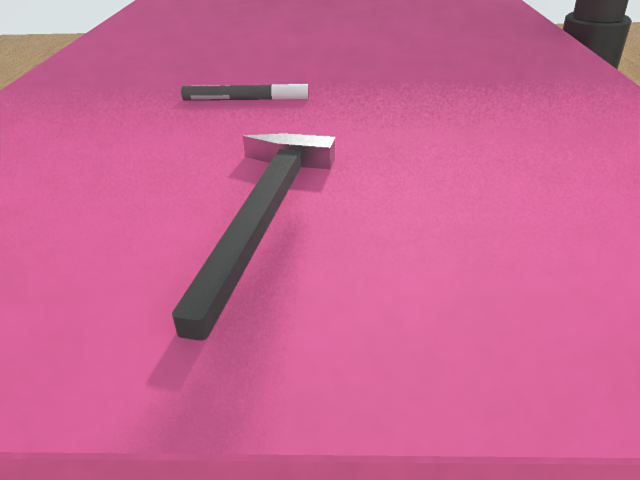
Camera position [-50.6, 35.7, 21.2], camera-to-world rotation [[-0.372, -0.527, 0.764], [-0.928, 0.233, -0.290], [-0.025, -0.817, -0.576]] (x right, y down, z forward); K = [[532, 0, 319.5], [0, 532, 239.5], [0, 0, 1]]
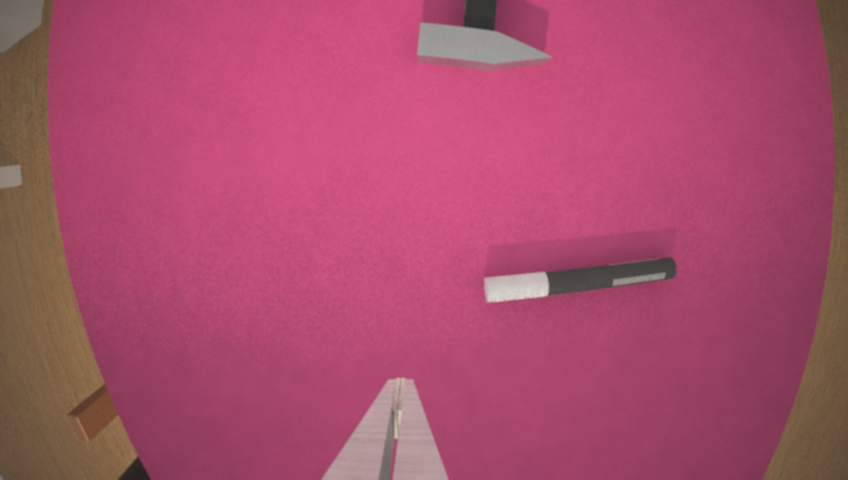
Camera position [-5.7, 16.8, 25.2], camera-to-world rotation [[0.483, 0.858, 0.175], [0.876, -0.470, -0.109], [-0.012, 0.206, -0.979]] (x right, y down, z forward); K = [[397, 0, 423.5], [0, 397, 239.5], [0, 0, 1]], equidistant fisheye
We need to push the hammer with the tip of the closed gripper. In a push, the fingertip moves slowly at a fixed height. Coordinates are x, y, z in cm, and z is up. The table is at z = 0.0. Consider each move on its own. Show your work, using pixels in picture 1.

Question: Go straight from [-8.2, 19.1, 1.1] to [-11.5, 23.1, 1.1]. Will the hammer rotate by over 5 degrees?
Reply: Center of mass: [290, 159]
Path: [322, 133] to [292, 156]
The line of the push goes through the center of mass.
That leaves almost no lever to turn it.
Answer: No.

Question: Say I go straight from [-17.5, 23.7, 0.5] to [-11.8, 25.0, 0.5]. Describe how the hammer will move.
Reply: Center of mass: [290, 159]
Path: [312, 197] to [272, 168]
Looking along the push, its line passes 1.6 cm left of the center of mass.
Pushing on the left turns it clockwise.
Answer: It slides, and turns clockwise by about 35° (seen from above).

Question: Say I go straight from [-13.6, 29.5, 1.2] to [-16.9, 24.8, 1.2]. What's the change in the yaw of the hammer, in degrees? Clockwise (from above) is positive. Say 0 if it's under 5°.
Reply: Center of mass: [290, 159]
Path: [223, 181] to [295, 188]
Looking along the push, its line passes 5.0 cm right of the center of mass.
Pushing on the right turns it counterclockwise.
Answer: -28
